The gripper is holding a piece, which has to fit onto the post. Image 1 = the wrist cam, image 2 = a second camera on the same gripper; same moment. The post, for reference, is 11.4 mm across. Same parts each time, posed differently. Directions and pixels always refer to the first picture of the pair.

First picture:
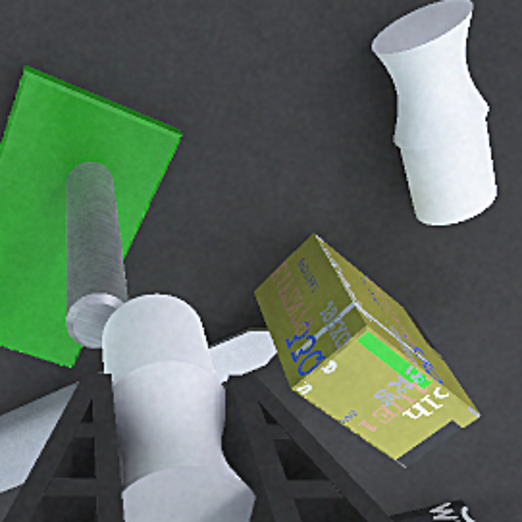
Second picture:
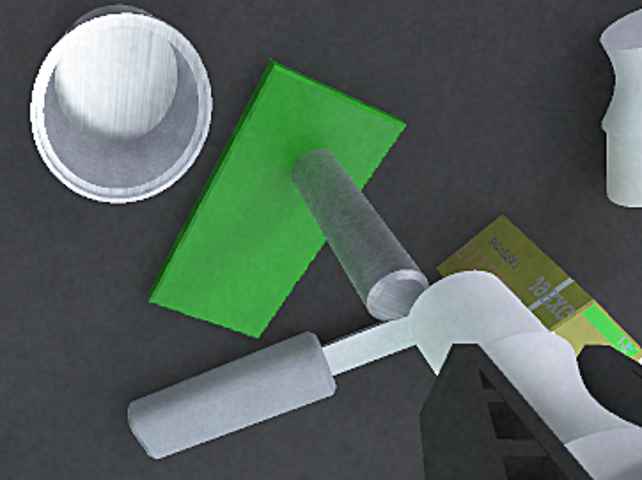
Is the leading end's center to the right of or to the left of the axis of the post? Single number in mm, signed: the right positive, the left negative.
9.0

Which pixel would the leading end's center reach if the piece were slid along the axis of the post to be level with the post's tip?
[150, 326]

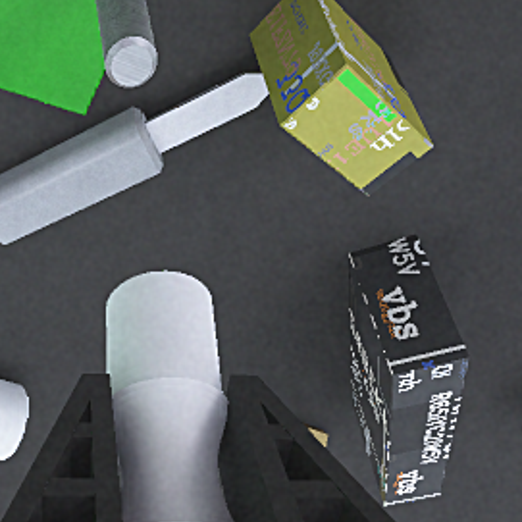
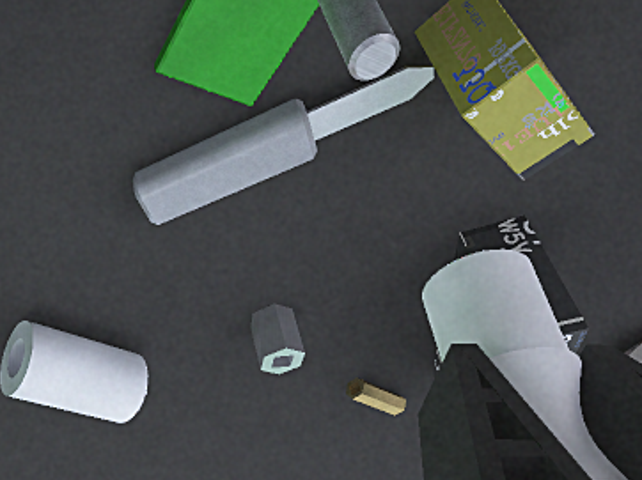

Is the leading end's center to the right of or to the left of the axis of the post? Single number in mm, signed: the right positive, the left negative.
-2.6

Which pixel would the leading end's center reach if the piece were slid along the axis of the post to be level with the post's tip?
[118, 58]
